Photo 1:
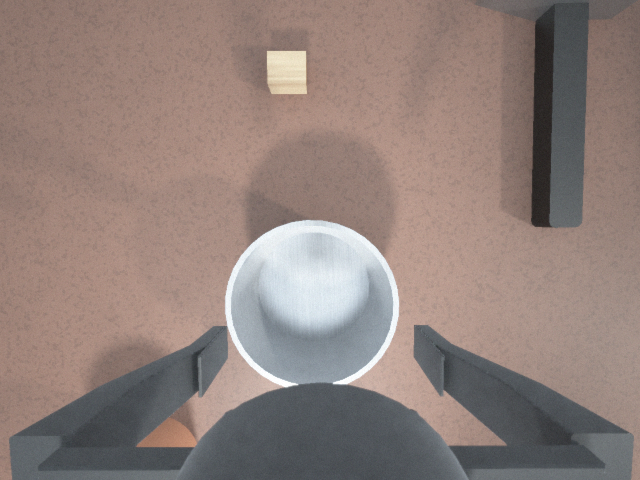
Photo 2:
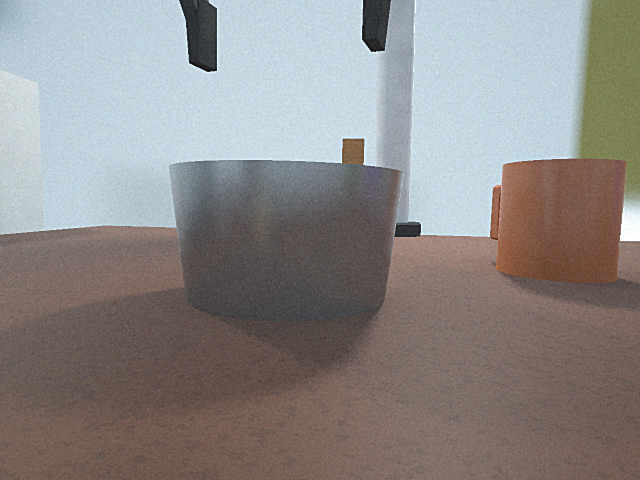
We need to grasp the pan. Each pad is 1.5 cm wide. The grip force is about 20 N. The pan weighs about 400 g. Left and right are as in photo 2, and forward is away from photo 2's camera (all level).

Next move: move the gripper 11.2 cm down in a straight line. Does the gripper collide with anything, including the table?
Yes
